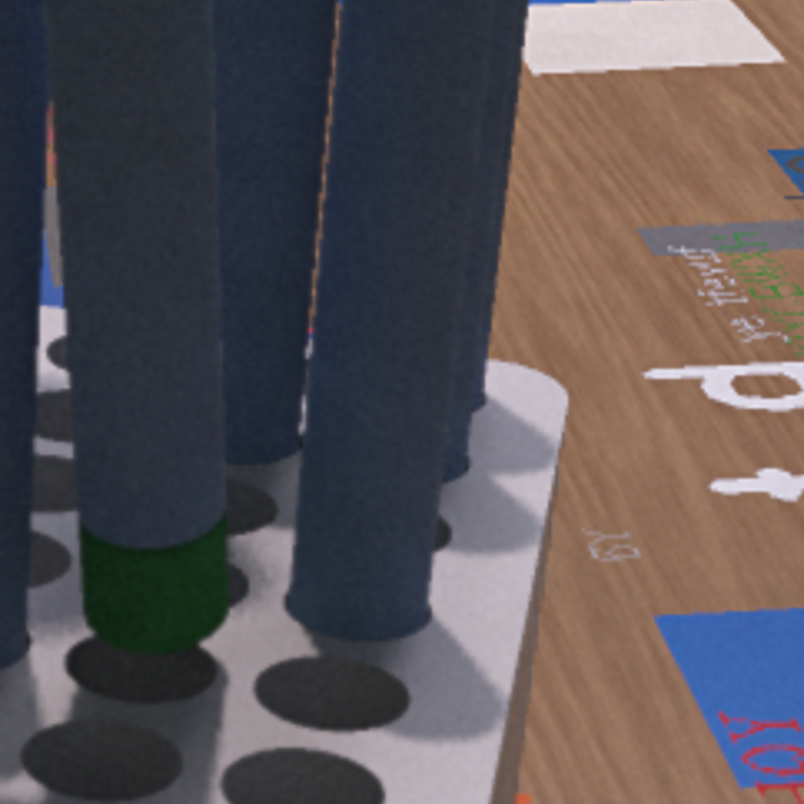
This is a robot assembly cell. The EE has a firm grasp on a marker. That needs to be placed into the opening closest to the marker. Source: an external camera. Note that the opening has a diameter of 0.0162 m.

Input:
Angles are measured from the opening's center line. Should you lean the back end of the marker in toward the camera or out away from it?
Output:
away

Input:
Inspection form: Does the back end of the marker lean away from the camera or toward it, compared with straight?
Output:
The back end leans 9.6° toward the camera.

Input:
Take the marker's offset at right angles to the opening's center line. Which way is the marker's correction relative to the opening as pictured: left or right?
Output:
Left

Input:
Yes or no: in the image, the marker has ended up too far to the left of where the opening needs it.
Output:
No

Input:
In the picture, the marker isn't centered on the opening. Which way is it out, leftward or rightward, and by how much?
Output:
Rightward, 1.3 mm

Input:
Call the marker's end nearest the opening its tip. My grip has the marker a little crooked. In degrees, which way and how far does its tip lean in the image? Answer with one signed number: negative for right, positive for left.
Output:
-5.1°

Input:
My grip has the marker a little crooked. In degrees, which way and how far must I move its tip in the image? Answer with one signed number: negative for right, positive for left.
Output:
5.1°
